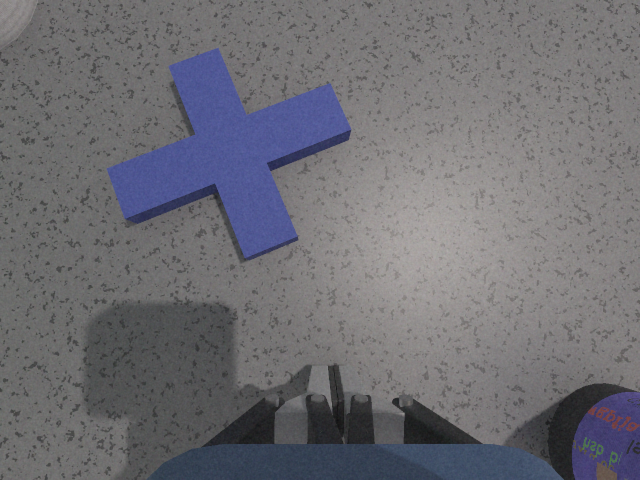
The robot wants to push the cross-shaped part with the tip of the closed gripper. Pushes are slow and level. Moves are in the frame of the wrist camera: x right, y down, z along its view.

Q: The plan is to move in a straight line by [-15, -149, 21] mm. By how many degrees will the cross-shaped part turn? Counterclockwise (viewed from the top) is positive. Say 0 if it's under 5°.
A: 53

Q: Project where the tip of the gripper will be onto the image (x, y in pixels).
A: [299, 55]

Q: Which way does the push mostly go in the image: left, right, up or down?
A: up

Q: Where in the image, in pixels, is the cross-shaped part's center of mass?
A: [233, 153]

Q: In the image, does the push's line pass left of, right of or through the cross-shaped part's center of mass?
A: Right of it

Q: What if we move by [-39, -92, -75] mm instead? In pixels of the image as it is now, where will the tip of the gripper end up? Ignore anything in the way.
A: [169, 96]

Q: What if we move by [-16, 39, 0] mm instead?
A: [295, 472]
